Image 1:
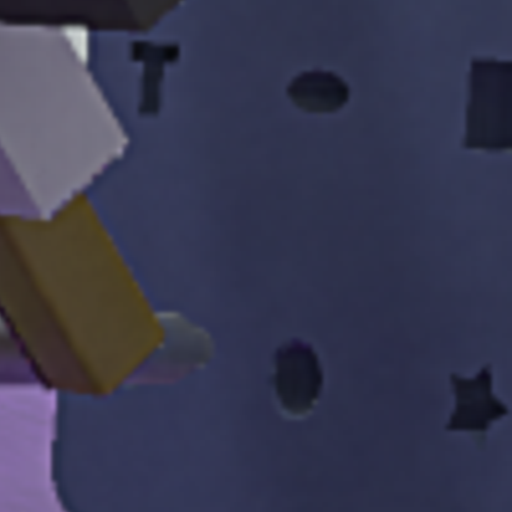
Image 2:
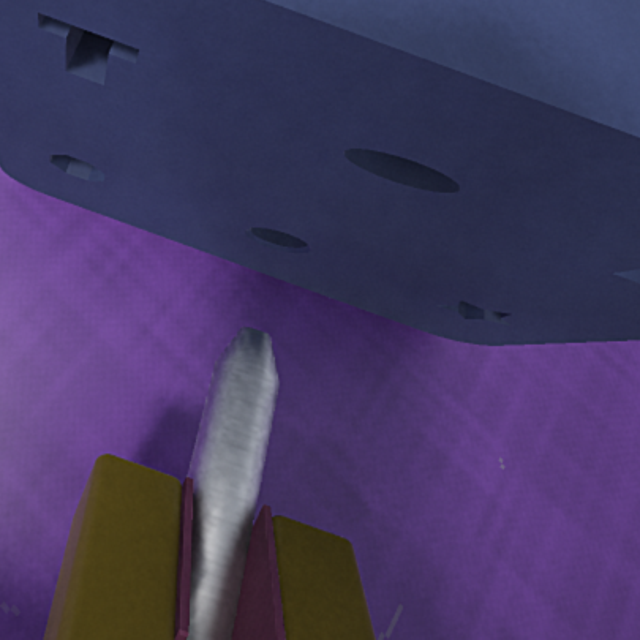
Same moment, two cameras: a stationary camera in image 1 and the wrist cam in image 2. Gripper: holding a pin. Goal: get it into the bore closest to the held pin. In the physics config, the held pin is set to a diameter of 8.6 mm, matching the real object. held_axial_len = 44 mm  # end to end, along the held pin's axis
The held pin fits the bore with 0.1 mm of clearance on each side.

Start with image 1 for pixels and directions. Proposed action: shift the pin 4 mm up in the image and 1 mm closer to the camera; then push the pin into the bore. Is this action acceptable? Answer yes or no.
No. That move goes the wrong way. Move the pin 4 mm down in the image and 1 mm closer to the camera. Then guide it straight in.
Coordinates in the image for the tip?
[203, 347]
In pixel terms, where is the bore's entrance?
[294, 379]
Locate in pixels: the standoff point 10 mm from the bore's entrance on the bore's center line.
[232, 380]
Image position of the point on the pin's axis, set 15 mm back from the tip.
[105, 348]
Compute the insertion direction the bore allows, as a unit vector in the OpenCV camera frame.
[0.61, 0.10, 0.78]
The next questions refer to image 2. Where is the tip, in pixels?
[255, 331]
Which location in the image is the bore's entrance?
[277, 240]
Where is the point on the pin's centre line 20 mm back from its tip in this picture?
[217, 507]
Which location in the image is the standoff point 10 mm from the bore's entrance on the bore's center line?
[263, 307]
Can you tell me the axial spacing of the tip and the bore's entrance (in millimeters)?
14
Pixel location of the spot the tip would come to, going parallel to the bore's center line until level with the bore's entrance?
[277, 232]
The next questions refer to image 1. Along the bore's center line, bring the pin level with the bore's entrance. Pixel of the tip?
[289, 347]
